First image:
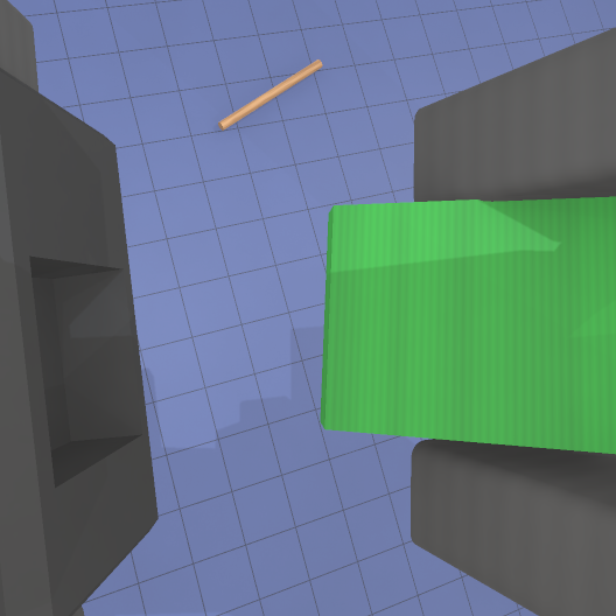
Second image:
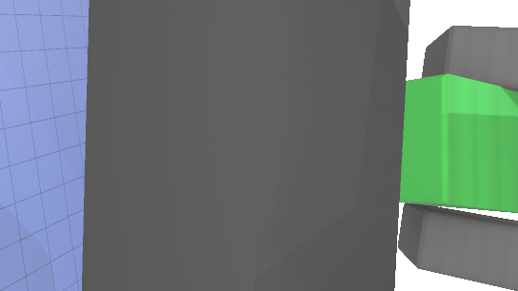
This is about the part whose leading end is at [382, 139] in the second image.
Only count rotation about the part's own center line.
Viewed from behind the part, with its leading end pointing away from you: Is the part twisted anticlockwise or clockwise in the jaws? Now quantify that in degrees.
clockwise, 7.7°
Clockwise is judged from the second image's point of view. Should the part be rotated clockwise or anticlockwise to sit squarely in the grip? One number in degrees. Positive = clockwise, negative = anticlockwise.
7.7
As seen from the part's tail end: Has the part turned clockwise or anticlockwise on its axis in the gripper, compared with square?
clockwise
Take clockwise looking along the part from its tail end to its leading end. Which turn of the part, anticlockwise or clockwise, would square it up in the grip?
anticlockwise
